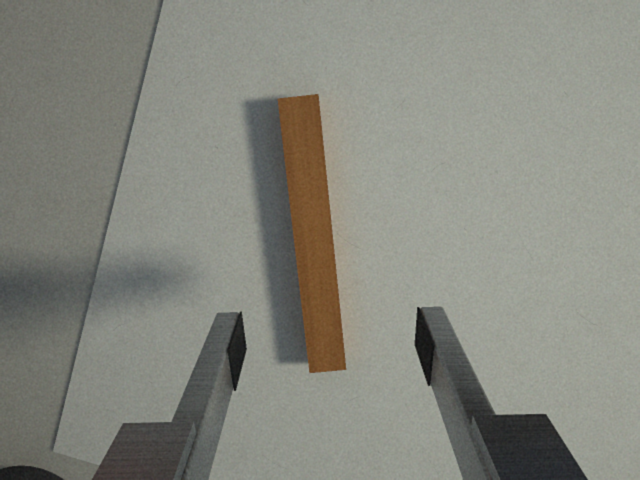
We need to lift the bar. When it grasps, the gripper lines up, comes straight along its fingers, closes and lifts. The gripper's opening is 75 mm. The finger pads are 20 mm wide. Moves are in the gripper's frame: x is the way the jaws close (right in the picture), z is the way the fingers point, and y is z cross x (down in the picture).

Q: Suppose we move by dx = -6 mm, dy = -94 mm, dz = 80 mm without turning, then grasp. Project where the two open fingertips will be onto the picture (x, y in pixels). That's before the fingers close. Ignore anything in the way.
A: [239, 92] and [382, 87]

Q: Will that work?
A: No.

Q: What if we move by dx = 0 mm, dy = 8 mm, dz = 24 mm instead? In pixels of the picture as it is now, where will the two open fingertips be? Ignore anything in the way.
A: [254, 315] and [404, 311]

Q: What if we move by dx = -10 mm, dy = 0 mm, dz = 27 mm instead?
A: [235, 298] and [384, 294]

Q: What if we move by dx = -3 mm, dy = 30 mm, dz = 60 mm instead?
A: [262, 310] and [385, 307]

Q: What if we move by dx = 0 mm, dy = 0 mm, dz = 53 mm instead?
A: [261, 273] and [395, 269]
